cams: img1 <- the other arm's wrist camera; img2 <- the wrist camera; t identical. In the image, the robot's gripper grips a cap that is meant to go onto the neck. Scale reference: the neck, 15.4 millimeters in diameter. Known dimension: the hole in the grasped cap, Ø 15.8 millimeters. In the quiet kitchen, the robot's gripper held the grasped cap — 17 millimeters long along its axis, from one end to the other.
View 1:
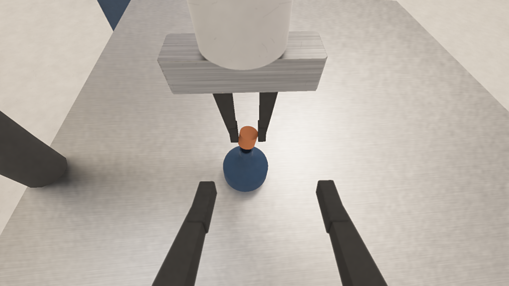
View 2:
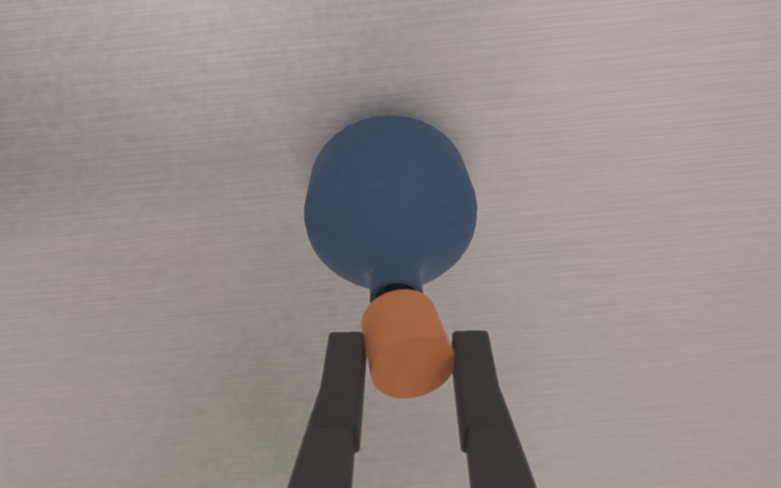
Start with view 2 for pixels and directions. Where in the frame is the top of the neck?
[396, 299]
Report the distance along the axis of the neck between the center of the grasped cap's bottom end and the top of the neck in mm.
10.0 mm
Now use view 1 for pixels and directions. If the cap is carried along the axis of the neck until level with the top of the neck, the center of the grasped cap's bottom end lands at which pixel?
[246, 147]
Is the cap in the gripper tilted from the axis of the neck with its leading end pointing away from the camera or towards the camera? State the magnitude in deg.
Towards, 4°
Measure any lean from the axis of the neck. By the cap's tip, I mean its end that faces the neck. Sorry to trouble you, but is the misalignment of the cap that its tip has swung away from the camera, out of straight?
No
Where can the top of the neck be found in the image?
[246, 148]
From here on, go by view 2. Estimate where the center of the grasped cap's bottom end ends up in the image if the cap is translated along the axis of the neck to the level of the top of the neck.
[396, 293]
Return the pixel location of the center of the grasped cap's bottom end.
[398, 319]
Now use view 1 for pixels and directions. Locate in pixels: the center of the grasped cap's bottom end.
[246, 142]
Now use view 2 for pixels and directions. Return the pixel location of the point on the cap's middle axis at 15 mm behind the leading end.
[411, 362]
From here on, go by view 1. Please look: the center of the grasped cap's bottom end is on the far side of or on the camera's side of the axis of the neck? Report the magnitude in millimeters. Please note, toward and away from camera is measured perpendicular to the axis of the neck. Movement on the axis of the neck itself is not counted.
Far side, 2.3 mm
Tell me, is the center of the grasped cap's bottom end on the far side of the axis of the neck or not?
Yes
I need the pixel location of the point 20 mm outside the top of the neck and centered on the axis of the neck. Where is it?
[246, 139]
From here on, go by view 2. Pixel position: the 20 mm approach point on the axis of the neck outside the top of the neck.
[400, 355]
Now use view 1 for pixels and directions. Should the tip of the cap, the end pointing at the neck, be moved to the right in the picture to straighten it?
Yes
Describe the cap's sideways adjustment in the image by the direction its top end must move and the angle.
Left, 8°
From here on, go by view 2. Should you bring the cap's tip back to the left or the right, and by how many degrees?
The right, 9°
